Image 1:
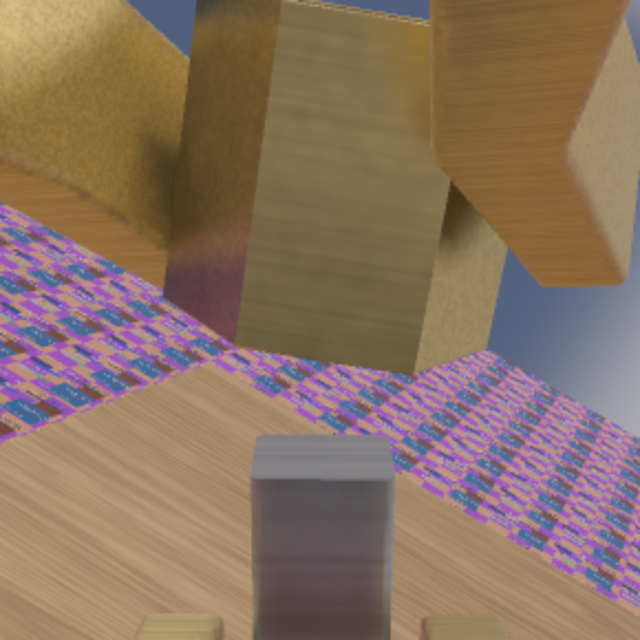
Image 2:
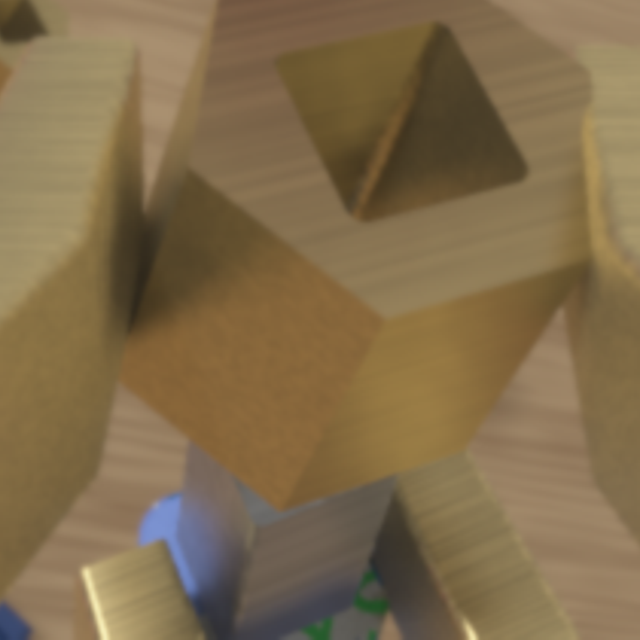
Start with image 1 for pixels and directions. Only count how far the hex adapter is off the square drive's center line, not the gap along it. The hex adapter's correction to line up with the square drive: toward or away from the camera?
Toward

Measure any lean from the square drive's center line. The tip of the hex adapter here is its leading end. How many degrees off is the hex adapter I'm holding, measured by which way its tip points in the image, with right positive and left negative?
-9°
